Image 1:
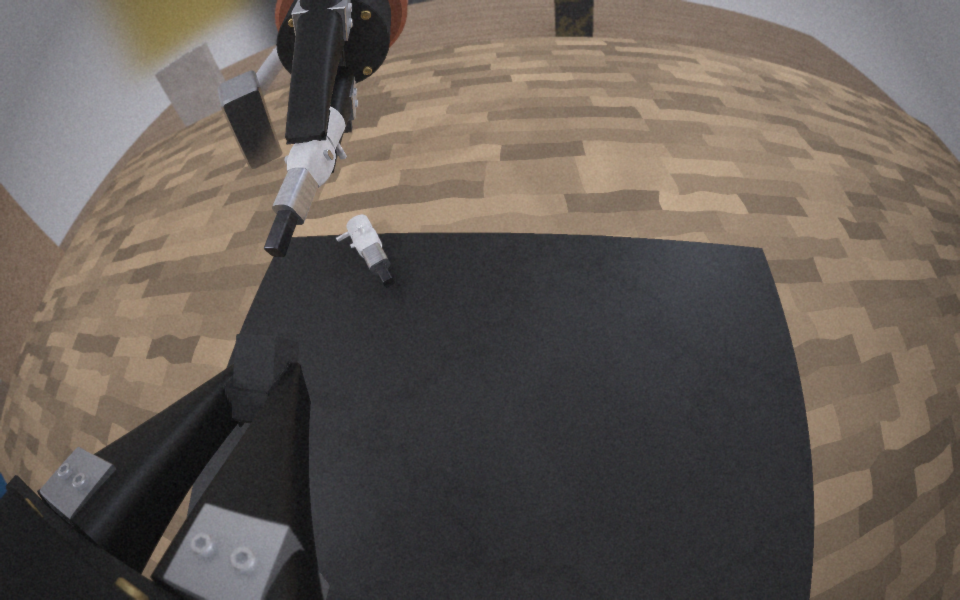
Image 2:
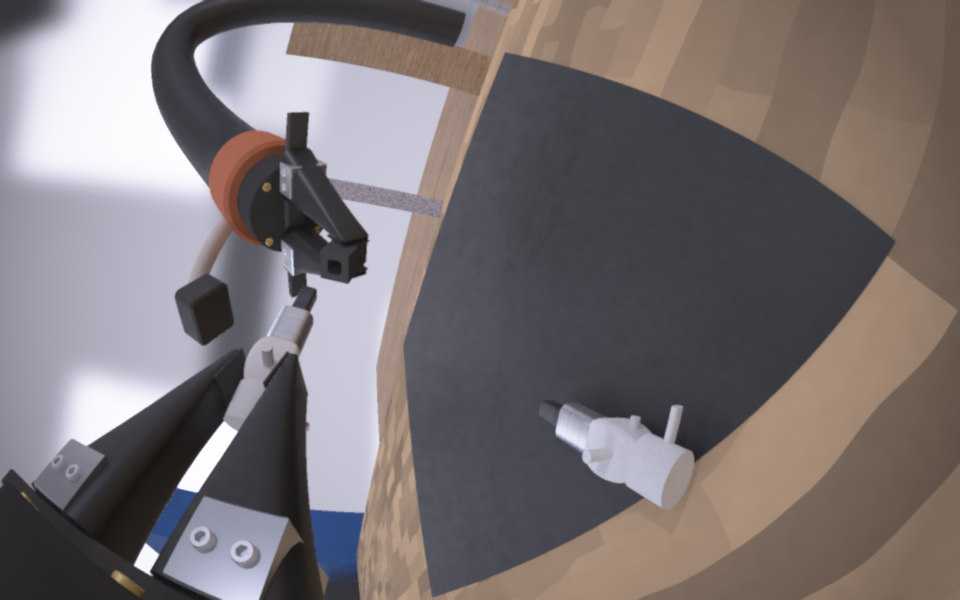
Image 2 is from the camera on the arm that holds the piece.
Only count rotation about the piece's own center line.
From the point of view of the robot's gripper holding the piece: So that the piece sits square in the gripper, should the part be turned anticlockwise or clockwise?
anticlockwise
